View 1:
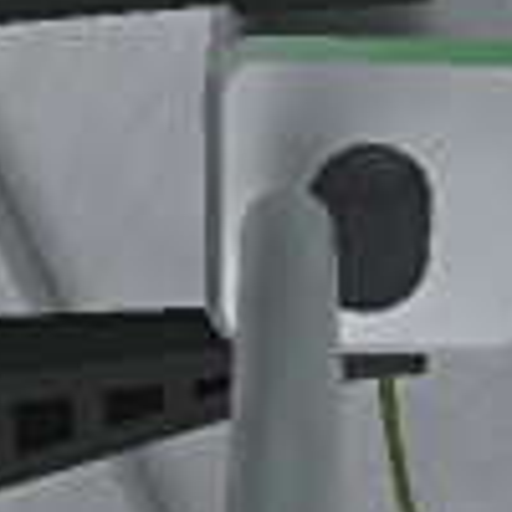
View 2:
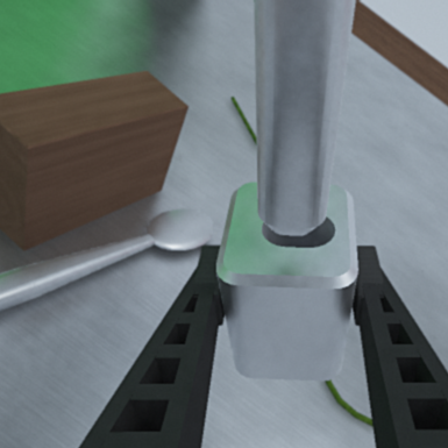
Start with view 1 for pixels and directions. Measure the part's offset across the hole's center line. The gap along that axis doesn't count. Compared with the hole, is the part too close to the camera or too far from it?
Too close

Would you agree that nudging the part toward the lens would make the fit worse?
Yes

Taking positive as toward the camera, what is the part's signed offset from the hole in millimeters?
+2.2 mm

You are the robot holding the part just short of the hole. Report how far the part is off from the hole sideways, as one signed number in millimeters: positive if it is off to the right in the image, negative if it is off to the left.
-8.5 mm

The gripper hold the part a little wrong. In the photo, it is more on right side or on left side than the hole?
Left side

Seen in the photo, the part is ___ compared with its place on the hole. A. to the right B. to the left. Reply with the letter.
B

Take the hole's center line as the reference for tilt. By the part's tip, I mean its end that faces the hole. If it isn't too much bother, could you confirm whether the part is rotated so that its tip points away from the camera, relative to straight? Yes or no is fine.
No

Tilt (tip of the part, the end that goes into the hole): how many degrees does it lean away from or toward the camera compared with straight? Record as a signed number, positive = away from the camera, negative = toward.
-2.6°
